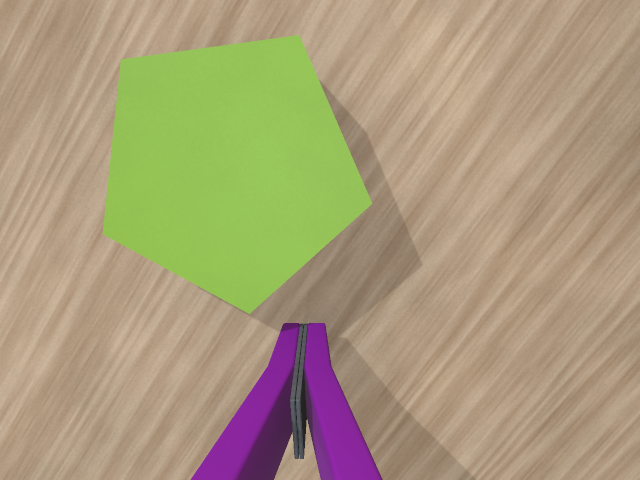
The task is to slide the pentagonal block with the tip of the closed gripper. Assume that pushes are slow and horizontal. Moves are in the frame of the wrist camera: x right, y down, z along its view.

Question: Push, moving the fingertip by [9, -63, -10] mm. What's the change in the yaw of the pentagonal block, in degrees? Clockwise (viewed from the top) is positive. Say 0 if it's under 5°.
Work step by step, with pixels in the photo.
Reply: The push goes from [305, 348] to [332, 165].
In the photo, it goes mostly up.
The center of mass is at [238, 175].
The push's line passes right of the center of mass.
Pushing up, right of the center of mass, turns it counterclockwise.
Answer: -29

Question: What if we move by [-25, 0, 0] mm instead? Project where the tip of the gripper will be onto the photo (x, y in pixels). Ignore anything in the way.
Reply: [236, 348]

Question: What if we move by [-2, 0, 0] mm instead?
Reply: [299, 349]

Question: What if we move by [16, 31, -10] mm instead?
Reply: [353, 450]
